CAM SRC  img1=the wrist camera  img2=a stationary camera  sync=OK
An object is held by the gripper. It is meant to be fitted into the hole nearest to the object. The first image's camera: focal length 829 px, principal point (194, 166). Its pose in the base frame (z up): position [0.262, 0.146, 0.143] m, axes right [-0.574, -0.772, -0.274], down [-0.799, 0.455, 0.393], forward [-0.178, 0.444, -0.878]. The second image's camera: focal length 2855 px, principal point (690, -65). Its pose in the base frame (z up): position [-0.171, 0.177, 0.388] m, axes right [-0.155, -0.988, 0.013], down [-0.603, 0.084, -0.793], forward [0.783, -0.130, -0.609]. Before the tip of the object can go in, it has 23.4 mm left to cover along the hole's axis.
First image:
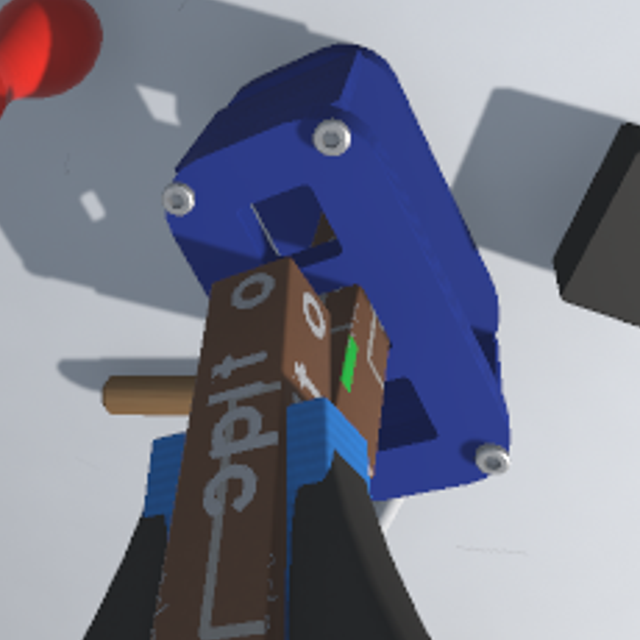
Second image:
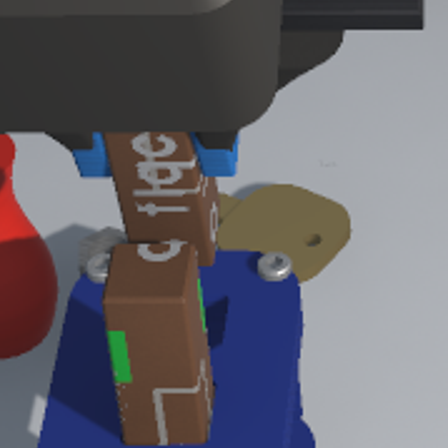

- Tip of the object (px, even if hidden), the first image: (271, 297)
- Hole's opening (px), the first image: (289, 231)
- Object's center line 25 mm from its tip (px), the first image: (259, 425)
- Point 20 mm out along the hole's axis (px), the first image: (268, 287)
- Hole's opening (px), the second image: (183, 324)
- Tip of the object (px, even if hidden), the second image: (177, 233)
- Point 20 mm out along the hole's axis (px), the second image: (172, 246)
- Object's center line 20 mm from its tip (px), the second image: (164, 173)
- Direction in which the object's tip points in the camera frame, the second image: [-0.03, 0.62, 0.79]
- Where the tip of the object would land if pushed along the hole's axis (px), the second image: (189, 325)
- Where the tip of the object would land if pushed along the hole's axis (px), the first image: (295, 231)
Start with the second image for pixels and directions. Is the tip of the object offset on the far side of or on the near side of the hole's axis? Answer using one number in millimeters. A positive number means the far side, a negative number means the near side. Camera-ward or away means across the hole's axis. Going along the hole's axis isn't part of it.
0
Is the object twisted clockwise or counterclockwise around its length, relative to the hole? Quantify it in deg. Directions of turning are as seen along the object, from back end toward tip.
0 degrees
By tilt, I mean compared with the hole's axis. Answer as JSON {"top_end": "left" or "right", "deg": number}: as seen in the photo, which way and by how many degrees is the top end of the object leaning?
{"top_end": "left", "deg": 2}
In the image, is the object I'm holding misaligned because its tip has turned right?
Yes
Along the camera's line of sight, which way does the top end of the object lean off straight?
Toward the camera
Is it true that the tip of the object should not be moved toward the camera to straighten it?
No
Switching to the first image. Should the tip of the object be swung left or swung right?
It should be swung right.
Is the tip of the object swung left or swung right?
It's swung left.
